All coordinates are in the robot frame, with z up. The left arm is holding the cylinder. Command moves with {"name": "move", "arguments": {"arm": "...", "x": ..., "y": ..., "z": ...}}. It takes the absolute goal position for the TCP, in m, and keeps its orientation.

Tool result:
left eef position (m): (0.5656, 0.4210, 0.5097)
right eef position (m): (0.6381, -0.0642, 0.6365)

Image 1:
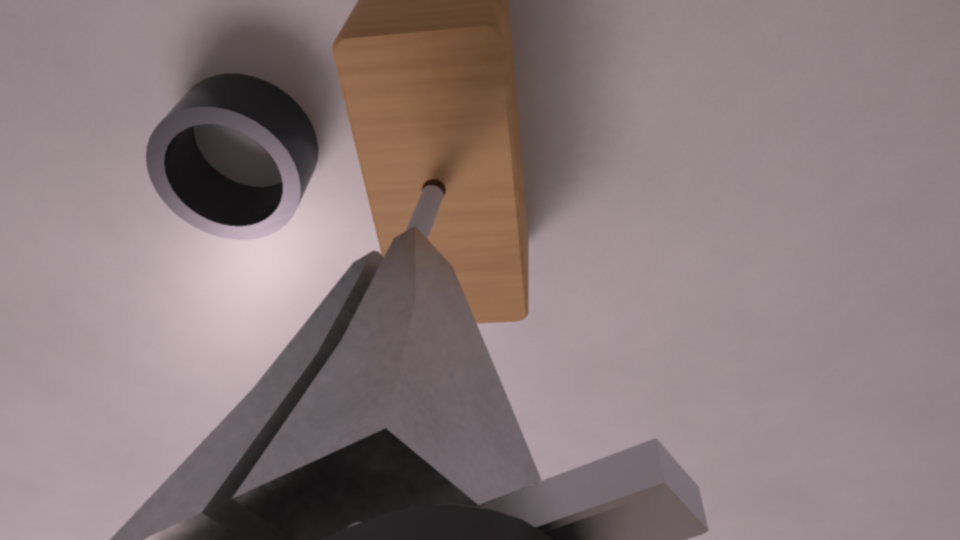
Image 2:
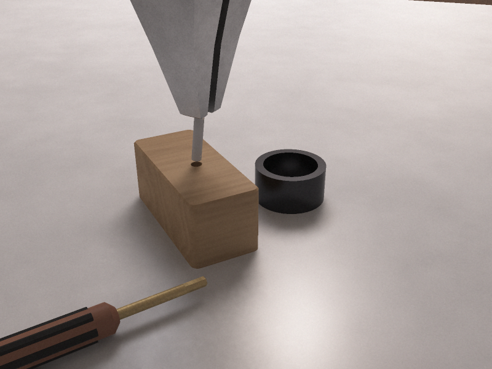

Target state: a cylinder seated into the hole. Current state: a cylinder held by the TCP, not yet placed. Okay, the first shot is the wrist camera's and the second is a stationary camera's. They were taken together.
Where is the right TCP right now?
(0.6381, -0.0642, 0.6365)
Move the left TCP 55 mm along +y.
{"name": "move", "arguments": {"arm": "left", "x": 0.5656, "y": 0.4760, "z": 0.5097}}
